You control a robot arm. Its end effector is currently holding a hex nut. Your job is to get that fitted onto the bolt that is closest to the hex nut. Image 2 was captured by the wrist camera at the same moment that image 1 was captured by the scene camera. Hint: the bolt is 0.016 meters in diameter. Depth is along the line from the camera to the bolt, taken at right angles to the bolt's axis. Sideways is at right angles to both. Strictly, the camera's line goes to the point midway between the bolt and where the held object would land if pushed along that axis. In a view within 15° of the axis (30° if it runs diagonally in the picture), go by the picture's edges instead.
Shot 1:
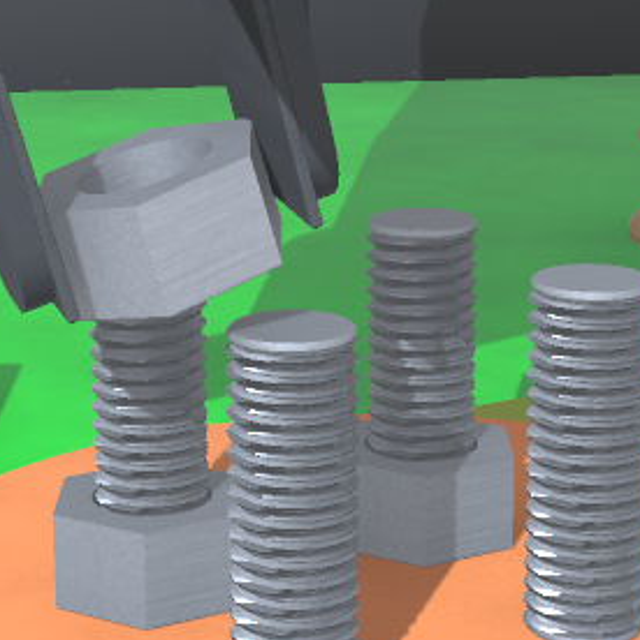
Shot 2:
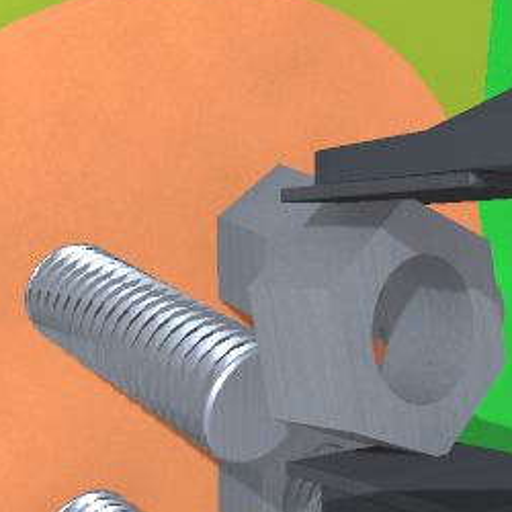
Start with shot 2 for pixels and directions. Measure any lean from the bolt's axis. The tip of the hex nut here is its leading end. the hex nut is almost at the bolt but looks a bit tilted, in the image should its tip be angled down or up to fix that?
its tip should be angled up.

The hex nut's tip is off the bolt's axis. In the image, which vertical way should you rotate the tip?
Up

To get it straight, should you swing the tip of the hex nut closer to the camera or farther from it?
closer

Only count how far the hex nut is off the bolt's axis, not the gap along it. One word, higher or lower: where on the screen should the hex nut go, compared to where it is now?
lower
